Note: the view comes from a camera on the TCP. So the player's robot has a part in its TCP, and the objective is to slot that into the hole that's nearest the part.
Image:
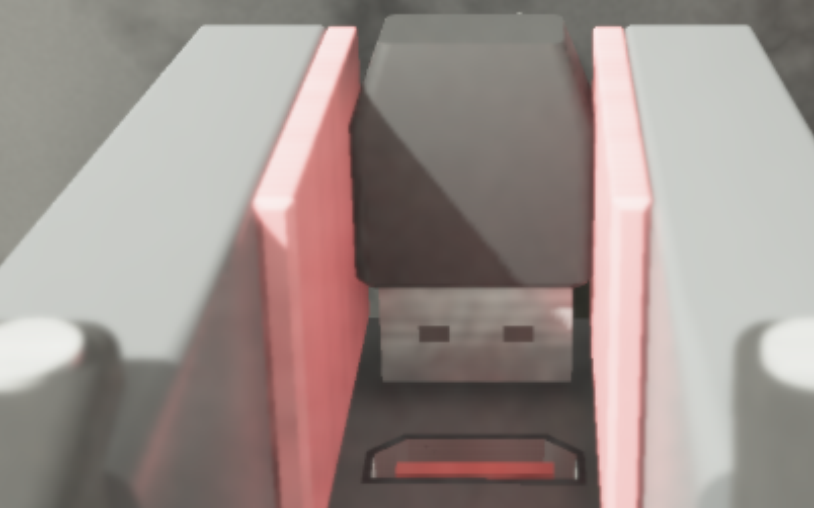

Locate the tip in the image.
(478, 368)

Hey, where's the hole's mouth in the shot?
(475, 458)

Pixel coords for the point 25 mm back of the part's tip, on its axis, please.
(473, 56)

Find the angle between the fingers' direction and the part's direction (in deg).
90°

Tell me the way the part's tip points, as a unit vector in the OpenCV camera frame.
[0.00, 0.95, 0.33]

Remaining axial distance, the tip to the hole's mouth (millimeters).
2 mm

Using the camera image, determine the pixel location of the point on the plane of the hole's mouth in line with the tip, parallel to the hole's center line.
(478, 396)

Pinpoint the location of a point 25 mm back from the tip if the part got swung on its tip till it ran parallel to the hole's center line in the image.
(477, 55)

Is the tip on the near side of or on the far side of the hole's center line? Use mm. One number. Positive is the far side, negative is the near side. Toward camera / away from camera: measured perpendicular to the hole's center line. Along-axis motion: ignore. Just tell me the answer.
+8

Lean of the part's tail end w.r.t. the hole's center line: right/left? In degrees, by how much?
left, 1°
